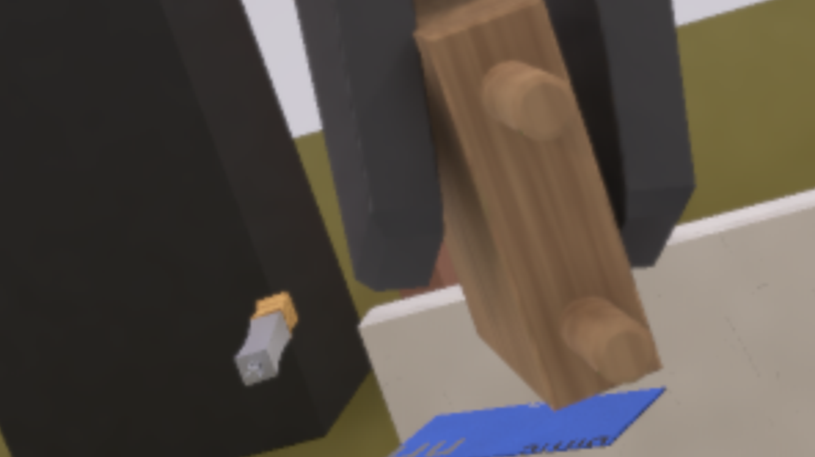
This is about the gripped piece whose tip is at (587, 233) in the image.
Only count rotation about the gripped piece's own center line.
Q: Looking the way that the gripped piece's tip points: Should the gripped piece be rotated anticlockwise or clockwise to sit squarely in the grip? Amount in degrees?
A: anticlockwise, 16°
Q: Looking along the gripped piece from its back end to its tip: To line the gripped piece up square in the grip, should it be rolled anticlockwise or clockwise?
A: anticlockwise
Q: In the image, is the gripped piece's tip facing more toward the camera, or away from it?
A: toward
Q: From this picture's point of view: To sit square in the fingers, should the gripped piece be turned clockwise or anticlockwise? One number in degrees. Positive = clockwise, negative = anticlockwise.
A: 16
